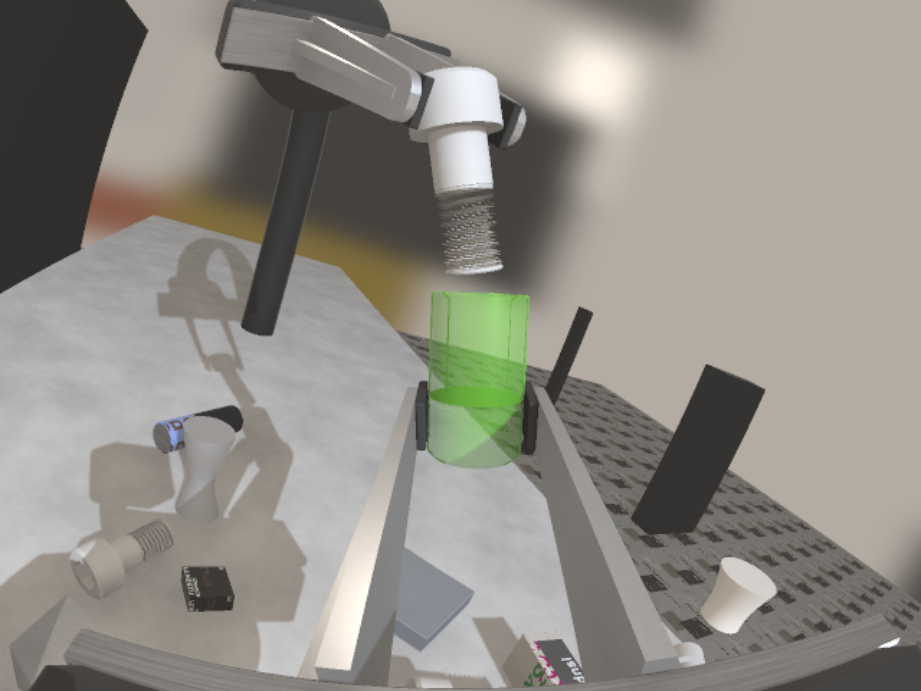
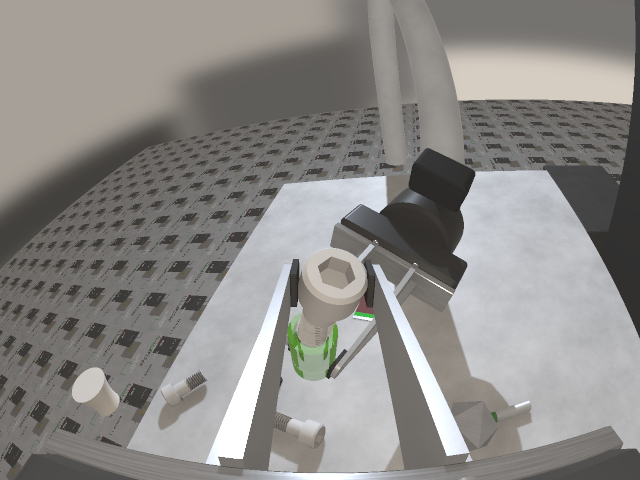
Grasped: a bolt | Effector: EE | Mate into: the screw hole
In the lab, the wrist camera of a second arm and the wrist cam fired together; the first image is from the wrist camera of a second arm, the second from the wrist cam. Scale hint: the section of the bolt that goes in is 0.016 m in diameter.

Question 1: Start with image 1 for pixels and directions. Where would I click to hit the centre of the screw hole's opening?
x=480, y=293
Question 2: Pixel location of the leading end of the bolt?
x=474, y=271
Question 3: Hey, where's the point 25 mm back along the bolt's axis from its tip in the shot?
x=462, y=178
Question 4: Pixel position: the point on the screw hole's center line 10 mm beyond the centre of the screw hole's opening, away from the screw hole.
x=481, y=255
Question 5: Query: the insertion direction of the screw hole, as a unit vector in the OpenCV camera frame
[-0.04, 0.99, 0.12]
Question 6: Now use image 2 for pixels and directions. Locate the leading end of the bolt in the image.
x=312, y=332
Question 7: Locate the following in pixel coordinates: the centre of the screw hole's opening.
x=312, y=331
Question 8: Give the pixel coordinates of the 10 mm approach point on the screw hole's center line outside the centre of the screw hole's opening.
x=312, y=322
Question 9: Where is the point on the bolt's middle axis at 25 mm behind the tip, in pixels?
x=322, y=308
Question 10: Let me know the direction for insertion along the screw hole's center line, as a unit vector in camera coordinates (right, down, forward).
[0.00, 0.65, 0.76]
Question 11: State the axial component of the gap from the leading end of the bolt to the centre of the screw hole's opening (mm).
5.6
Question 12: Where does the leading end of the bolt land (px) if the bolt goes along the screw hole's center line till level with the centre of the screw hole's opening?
x=312, y=337
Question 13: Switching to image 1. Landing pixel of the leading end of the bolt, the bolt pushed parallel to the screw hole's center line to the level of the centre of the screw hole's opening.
x=473, y=292
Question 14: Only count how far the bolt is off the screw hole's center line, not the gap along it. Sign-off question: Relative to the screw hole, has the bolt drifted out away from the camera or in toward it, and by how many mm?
Out away from the camera, 2.5 mm
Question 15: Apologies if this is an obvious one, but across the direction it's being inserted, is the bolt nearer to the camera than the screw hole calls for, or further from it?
further
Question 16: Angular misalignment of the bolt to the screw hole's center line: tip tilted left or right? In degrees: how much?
9° right
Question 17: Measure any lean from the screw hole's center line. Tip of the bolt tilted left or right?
Right
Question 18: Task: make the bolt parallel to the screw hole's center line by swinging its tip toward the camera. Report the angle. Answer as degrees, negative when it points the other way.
6
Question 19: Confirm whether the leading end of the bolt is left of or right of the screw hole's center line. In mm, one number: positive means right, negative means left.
-1.8
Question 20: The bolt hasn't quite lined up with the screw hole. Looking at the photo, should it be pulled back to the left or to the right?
It should be pulled back to the right.
